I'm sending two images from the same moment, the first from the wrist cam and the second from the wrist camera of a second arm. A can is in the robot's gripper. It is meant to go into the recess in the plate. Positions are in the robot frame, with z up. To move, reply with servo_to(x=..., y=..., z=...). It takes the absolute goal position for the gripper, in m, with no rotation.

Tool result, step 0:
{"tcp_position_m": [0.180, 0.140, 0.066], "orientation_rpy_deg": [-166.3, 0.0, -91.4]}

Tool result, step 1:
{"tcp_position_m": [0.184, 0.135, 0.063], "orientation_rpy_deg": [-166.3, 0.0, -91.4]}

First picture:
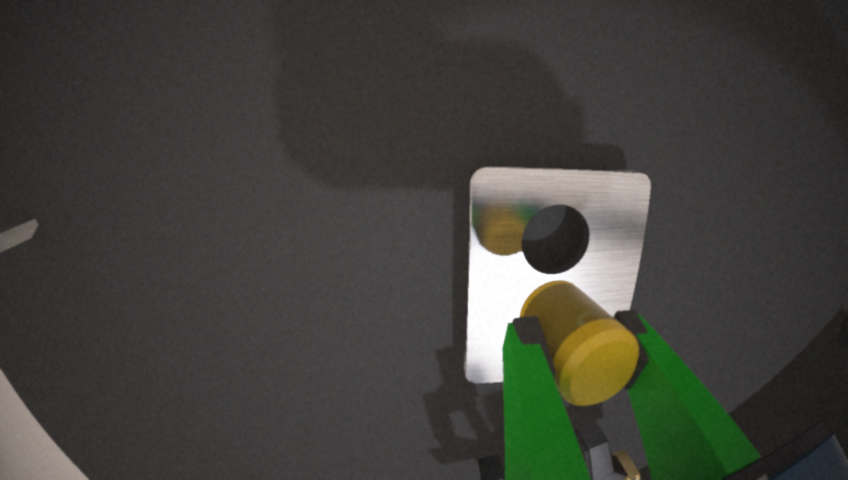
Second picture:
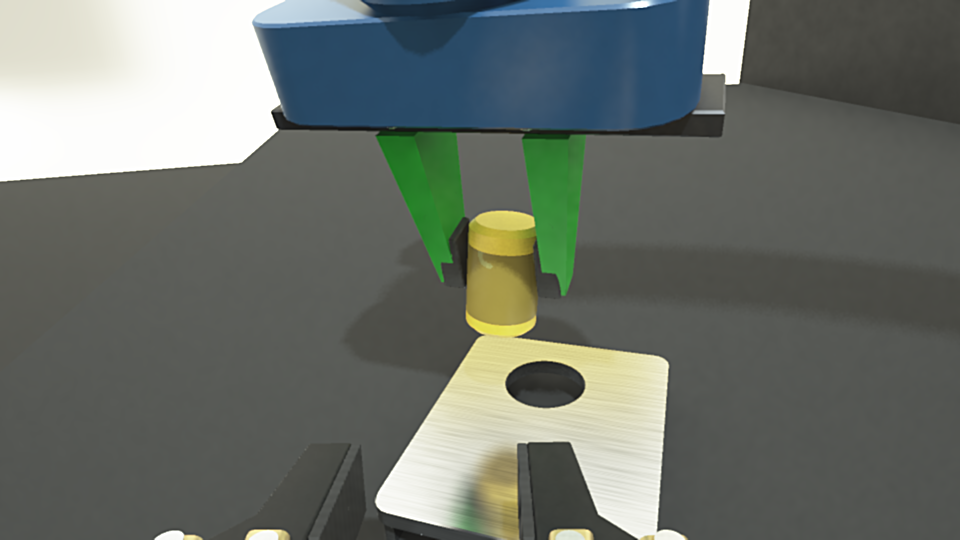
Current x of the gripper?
0.184 m

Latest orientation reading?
[-166.3, 0.0, -91.4]

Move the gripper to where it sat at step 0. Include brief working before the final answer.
Now at [0.184, 0.135, 0.063]
Move by [-0.004, 0.005, 0.003]
x: 0.184 - 0.004 = 0.180
y: 0.135 + 0.005 = 0.140
z: 0.063 + 0.003 = 0.066
=> servo_to(x=0.180, y=0.140, z=0.066)
